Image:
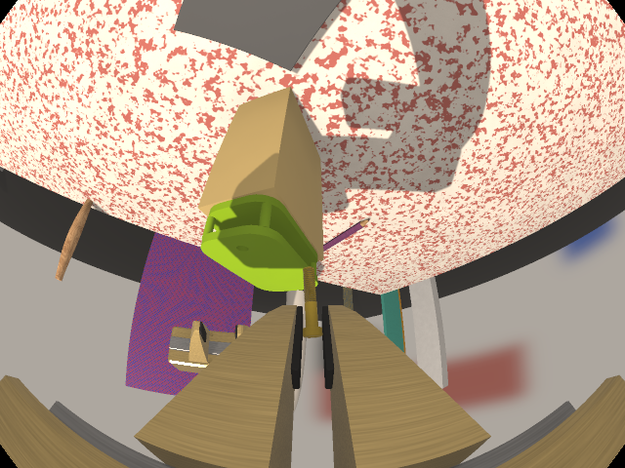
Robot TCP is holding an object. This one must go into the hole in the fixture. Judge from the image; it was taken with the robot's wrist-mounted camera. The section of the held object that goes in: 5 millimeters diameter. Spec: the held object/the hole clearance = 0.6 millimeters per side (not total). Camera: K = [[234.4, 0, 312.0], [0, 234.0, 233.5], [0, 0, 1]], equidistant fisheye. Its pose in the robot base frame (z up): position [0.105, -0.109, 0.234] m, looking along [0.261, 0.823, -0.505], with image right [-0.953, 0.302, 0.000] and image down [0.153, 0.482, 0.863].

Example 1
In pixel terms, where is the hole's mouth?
[242, 248]
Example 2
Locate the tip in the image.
[308, 268]
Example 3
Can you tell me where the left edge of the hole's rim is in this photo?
[236, 247]
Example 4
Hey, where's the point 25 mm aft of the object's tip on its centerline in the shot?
[312, 327]
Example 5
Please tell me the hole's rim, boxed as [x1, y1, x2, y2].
[236, 245, 248, 251]
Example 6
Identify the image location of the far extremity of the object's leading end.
[307, 271]
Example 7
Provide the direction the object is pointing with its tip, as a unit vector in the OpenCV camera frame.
[-0.06, -0.84, 0.53]
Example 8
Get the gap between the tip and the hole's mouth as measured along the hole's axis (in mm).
13 mm
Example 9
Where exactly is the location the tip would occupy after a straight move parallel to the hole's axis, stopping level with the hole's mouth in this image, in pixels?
[308, 241]
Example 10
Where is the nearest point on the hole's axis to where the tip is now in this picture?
[238, 273]
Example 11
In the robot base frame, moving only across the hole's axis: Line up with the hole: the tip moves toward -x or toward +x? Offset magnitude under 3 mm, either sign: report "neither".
+x
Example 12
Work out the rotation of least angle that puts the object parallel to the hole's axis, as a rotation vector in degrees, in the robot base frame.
[-1, 4, 0]
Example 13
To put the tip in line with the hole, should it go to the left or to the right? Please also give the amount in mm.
left, 31 mm
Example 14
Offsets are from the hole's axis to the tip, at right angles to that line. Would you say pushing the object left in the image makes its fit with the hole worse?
No
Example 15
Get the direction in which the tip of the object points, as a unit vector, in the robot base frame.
[0.07, 0.01, -1.00]
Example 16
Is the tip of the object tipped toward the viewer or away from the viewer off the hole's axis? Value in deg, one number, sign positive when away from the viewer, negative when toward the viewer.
3
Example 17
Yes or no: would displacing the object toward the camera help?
No
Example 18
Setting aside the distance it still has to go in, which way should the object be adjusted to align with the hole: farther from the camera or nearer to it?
Farther
